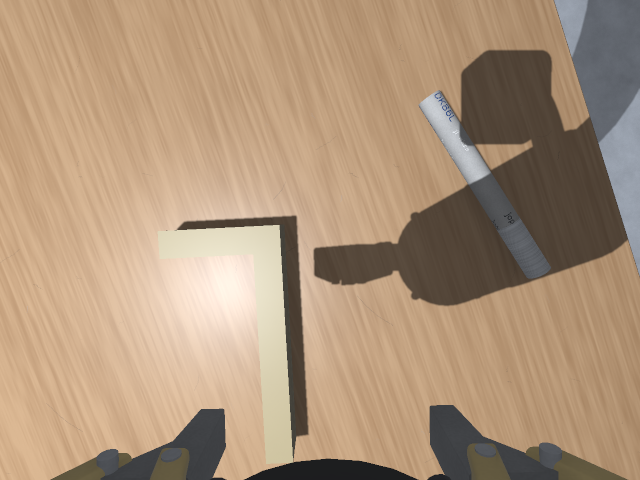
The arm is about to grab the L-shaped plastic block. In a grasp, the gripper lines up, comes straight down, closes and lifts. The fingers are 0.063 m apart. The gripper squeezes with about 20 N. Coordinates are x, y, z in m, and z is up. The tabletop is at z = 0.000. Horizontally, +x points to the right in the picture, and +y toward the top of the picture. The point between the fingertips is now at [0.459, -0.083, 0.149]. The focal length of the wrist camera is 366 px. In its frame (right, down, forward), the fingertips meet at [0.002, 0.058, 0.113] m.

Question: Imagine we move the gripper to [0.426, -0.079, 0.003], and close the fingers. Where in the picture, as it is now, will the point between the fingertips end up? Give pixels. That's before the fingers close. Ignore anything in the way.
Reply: [277, 305]

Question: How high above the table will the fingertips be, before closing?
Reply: 0.003 m

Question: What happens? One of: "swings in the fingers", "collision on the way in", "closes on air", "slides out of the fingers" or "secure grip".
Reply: secure grip

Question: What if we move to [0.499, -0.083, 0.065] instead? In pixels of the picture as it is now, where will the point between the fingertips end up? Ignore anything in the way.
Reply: [399, 339]

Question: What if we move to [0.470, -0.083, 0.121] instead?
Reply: [355, 387]
